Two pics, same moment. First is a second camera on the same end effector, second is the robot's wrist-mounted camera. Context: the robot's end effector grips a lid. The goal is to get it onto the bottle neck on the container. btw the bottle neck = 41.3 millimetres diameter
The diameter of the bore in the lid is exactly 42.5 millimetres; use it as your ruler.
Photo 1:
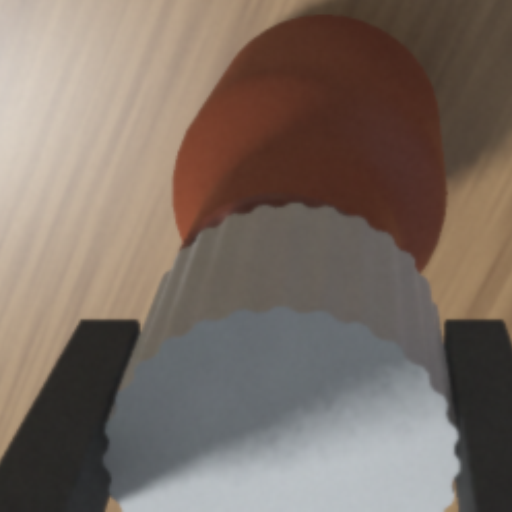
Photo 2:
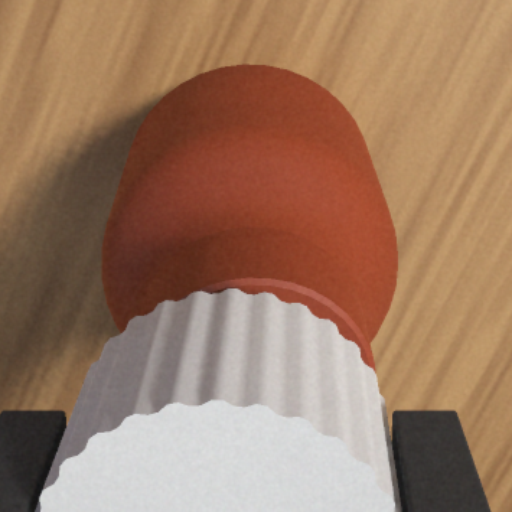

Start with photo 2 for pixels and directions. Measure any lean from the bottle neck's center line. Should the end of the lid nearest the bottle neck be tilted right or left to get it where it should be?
left
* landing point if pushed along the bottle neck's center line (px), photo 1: (301, 303)
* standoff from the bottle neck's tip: 9.6 mm
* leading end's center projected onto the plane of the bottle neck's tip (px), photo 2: (232, 393)
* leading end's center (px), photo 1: (295, 335)
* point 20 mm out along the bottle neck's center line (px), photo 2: (254, 474)
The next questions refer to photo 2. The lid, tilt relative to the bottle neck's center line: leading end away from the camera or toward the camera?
away
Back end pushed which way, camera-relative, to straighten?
Away from the camera.
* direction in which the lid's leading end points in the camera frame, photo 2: [0.00, -0.26, 0.97]
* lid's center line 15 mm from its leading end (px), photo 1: (288, 396)
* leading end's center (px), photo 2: (232, 429)
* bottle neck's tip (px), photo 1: (283, 303)
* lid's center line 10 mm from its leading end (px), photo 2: (227, 471)
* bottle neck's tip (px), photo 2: (253, 392)
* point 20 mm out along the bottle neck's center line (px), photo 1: (266, 373)
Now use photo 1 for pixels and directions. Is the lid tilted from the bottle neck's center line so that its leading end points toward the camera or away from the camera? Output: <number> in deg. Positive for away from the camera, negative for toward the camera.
-1
